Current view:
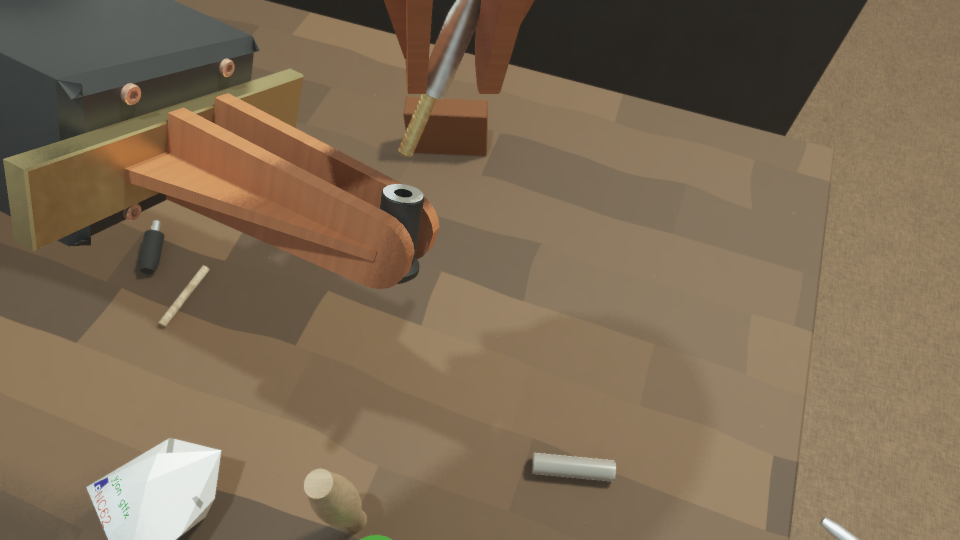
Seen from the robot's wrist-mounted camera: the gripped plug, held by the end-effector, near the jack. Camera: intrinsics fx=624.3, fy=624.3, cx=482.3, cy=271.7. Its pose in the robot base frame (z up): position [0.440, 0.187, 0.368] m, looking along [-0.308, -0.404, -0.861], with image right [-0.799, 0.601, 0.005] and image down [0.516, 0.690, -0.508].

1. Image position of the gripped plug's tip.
(404, 154)

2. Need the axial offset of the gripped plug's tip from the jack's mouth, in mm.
4.3

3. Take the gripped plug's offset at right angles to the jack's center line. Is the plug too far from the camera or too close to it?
Too far from the camera, by 14.4 mm.

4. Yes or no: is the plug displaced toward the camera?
No

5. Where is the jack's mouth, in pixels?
(403, 193)

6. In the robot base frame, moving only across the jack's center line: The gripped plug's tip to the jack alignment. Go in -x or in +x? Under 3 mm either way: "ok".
+x

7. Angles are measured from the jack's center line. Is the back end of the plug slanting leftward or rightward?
It slants rightward.

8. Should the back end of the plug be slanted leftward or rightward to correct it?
It should be slanted leftward.

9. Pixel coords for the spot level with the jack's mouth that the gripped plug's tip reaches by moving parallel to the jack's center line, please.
(402, 169)

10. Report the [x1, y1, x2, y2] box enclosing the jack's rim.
[394, 189, 412, 197]

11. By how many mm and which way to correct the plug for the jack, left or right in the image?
1.0 mm right

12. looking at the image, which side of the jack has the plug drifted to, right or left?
left

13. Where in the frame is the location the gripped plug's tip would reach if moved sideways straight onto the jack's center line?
(405, 177)

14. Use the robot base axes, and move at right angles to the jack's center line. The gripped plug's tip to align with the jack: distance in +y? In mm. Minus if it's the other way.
11.3

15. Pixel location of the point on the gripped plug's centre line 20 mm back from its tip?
(434, 85)

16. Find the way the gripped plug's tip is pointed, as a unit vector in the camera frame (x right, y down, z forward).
[-0.43, 0.78, 0.45]

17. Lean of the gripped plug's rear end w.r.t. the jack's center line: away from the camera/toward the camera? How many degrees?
1 deg away

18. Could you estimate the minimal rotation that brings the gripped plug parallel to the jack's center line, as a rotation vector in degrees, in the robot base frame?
[6, 12, 6]

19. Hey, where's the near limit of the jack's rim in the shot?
(402, 197)

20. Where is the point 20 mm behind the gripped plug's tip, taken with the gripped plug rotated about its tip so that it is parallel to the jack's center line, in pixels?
(414, 79)

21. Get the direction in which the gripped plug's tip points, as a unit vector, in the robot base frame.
[0.61, 0.10, -0.79]

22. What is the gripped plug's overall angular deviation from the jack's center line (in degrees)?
15
